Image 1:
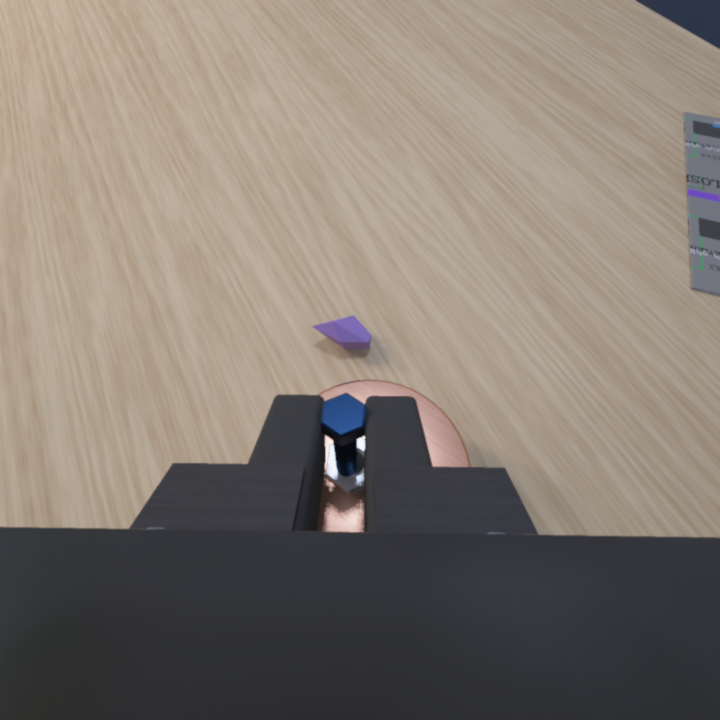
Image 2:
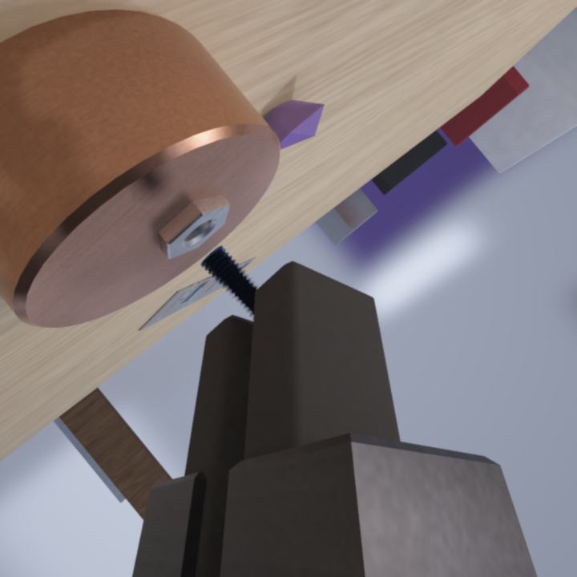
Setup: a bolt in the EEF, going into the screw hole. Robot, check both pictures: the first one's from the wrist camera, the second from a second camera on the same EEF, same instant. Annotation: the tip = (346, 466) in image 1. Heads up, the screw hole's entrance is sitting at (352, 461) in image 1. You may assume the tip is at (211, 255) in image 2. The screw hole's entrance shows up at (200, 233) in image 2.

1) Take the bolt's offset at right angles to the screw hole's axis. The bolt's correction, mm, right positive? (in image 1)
2 mm
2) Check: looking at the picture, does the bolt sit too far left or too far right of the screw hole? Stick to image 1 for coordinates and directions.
Too far left
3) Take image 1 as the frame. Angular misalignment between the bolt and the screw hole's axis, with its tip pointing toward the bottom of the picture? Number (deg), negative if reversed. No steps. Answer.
5
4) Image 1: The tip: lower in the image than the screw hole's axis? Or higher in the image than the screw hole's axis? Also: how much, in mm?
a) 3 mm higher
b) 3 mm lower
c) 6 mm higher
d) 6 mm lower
b
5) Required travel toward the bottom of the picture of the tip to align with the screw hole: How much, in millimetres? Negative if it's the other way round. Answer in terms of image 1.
-3
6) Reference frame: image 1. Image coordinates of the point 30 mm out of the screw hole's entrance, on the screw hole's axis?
(351, 428)
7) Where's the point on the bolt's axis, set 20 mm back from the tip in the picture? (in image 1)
(345, 438)
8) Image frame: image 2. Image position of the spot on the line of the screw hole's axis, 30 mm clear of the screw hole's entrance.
(292, 346)
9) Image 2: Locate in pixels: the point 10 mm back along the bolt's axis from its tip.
(246, 292)
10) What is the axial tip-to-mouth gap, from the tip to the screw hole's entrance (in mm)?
6
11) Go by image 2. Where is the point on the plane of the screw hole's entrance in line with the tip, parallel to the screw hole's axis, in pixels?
(192, 233)
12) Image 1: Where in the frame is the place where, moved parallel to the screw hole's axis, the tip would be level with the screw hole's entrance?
(347, 471)
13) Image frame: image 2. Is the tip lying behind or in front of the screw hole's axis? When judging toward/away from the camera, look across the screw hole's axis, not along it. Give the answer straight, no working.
In front
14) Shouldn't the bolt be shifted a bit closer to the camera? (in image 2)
No
